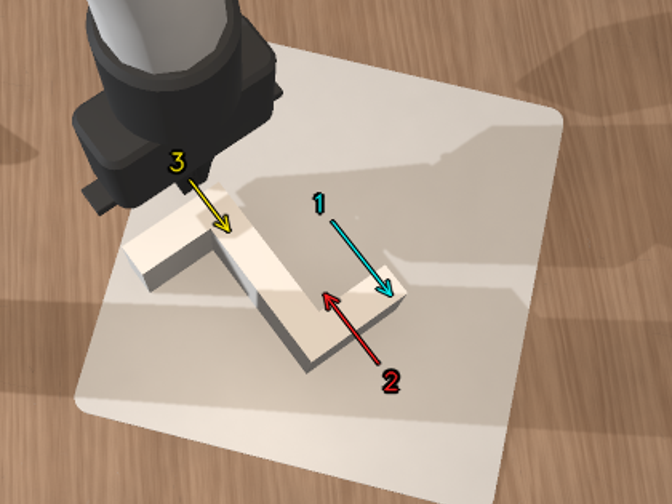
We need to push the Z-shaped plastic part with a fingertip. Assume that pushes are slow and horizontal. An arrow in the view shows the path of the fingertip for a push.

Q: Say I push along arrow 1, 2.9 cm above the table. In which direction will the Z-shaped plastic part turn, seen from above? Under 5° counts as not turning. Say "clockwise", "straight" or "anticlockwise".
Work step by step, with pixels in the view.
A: The push goes from [332, 221] to [390, 294].
In the view, it goes mostly down.
The center of mass is at [263, 279]. Projected to the push's height, it's at [263, 272].
The push's line passes right of the center of mass.
Pushing down, right of the center of mass, turns it clockwise.
Answer: clockwise
